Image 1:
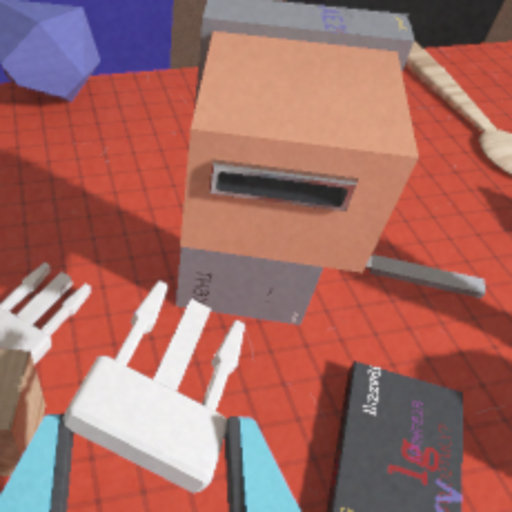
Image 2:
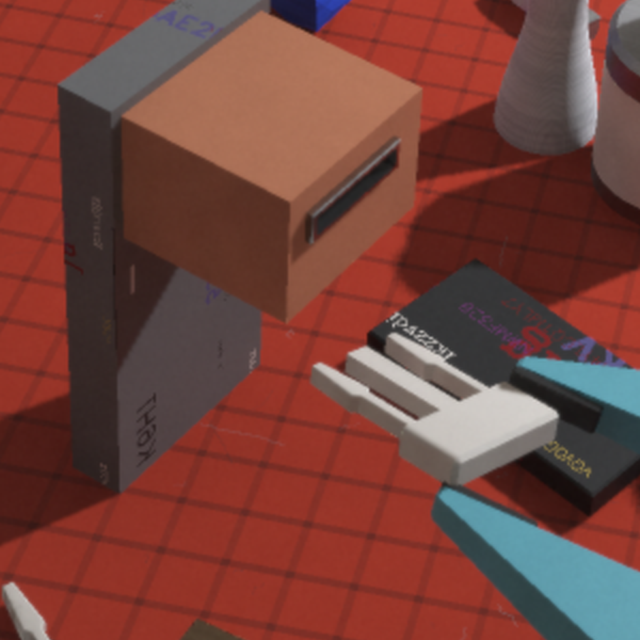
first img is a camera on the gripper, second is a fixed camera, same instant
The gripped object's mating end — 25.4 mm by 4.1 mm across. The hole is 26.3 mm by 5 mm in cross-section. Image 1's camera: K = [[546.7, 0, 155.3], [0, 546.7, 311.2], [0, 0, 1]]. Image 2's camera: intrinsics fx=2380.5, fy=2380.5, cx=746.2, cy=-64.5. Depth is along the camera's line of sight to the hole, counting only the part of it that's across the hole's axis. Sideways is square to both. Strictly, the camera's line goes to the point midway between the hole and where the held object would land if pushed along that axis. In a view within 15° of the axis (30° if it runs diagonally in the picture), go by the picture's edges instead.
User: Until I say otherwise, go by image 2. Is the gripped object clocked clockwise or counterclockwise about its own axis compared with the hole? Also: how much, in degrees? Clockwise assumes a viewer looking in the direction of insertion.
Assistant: Clockwise, 14.7°

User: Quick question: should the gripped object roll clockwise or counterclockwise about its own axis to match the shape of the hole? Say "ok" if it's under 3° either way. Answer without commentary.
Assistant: Counterclockwise

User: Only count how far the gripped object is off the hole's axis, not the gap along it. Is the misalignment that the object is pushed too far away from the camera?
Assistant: Yes

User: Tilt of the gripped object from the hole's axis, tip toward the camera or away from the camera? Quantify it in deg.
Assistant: Away, 13.2°

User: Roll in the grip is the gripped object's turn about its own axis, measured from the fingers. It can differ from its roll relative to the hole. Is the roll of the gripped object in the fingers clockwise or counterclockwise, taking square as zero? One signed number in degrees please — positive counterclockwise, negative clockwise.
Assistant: -17.6

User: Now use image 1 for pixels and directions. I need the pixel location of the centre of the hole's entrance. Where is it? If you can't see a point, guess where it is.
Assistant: (280, 189)

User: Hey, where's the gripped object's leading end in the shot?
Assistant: (198, 308)

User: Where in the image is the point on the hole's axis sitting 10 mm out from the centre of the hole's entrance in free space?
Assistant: (278, 222)

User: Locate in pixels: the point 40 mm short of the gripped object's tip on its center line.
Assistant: (138, 443)

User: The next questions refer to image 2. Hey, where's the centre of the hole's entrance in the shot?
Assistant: (357, 191)

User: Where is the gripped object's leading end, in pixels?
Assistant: (353, 358)

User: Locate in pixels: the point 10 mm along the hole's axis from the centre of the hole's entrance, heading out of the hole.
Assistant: (399, 212)

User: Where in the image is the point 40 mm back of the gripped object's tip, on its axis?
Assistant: (498, 445)

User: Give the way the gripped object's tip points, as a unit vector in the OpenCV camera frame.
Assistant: [-0.78, -0.32, 0.54]

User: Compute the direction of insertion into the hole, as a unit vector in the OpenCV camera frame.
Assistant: [-0.87, -0.37, 0.33]

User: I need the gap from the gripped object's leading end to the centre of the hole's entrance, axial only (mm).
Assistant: 10 mm

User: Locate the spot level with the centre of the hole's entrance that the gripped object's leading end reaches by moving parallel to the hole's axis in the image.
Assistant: (313, 336)

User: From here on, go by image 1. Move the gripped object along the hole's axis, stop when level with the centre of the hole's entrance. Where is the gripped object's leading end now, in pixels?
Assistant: (203, 277)

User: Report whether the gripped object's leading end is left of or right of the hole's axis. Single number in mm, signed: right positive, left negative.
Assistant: -15

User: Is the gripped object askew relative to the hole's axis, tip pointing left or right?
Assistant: Right

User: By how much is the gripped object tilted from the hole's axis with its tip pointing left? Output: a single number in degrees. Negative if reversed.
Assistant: -9.5
